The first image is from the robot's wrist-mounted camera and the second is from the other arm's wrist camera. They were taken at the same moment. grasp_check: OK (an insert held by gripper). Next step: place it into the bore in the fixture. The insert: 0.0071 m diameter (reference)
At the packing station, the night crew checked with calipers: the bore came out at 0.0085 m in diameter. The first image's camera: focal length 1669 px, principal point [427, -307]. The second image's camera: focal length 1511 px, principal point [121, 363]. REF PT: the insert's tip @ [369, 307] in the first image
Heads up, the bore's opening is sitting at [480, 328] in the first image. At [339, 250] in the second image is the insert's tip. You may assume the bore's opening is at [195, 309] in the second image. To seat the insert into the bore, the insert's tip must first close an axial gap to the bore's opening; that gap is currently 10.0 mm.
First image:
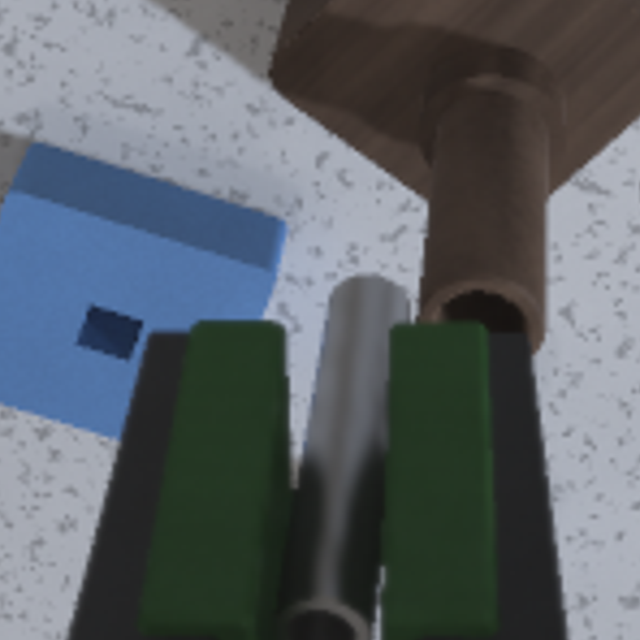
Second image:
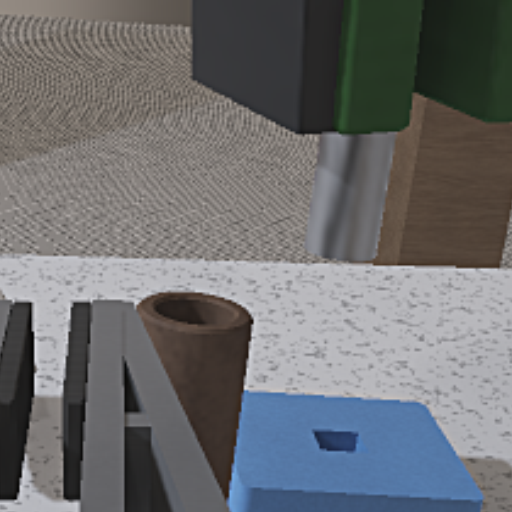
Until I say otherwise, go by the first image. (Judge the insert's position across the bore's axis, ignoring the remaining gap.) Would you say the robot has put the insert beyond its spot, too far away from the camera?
No
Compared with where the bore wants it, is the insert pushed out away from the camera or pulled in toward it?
Pulled in
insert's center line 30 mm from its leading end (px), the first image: [323, 621]
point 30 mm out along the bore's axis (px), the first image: [462, 615]
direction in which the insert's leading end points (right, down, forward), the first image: [0.07, -0.39, 0.92]
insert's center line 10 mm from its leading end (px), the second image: [355, 151]
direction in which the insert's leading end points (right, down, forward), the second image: [-0.10, 0.92, 0.37]
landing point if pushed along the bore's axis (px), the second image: [324, 344]
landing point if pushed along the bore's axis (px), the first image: [381, 227]
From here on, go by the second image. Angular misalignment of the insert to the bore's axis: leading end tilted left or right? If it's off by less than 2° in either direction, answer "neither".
neither
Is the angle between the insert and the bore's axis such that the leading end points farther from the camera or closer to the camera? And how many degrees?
0°
